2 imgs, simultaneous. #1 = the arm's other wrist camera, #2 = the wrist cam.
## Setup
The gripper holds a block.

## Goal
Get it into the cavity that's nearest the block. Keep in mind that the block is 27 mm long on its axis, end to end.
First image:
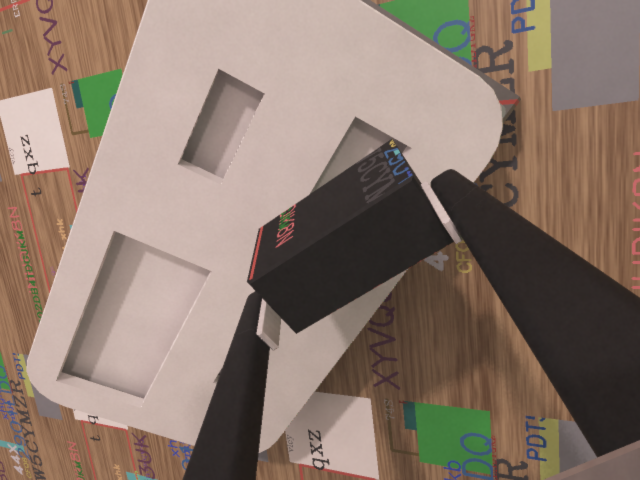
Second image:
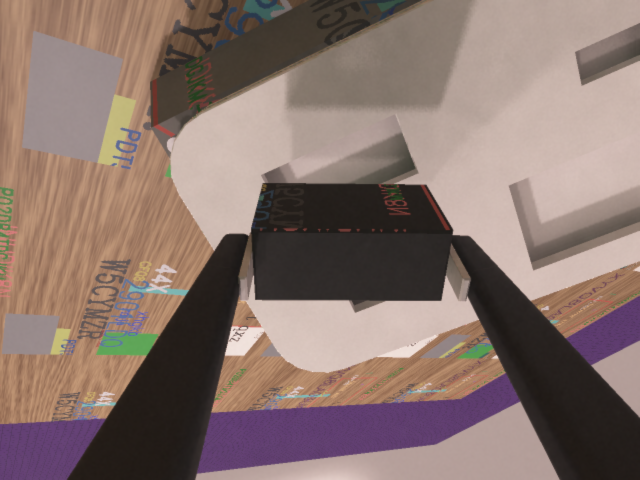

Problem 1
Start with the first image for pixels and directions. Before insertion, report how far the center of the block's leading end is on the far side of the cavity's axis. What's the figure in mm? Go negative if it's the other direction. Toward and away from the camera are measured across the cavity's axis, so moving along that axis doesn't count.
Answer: -4.4

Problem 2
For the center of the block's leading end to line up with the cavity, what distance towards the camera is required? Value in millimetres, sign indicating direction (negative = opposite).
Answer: -4.4

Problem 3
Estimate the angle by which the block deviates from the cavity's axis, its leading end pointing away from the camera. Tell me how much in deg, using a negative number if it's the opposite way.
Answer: 2

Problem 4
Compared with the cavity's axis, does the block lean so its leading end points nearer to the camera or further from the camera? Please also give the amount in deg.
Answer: 2 degrees further

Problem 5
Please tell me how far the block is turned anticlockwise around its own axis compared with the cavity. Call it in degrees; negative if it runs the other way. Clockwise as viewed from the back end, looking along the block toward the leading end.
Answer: -25

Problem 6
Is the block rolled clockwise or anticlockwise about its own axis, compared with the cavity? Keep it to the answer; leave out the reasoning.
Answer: clockwise

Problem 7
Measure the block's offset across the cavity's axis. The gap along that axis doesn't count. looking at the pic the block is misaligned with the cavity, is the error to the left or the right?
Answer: to the left

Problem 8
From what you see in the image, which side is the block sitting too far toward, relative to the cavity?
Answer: The left
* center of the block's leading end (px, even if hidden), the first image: (342, 210)
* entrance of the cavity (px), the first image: (345, 193)
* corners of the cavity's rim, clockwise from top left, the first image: (355, 116), (411, 148), (337, 259), (285, 235)
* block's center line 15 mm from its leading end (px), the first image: (345, 236)
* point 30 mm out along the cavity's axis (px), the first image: (355, 243)
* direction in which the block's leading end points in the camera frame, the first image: [-0.02, -0.47, 0.88]
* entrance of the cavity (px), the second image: (339, 174)
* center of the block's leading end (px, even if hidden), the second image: (343, 214)
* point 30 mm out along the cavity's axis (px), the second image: (347, 212)
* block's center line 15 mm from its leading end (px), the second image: (347, 241)
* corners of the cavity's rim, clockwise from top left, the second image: (260, 175), (396, 113), (418, 173), (289, 228)
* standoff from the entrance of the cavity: 19.7 mm
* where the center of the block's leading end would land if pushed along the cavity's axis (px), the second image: (339, 189)
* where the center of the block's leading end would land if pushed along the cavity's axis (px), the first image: (337, 181)

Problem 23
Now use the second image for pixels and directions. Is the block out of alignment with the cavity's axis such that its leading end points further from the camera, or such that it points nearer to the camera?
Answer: nearer

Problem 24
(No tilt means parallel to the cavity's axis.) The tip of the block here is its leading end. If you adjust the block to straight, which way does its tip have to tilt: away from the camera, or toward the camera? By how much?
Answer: Away from the camera, 2 degrees
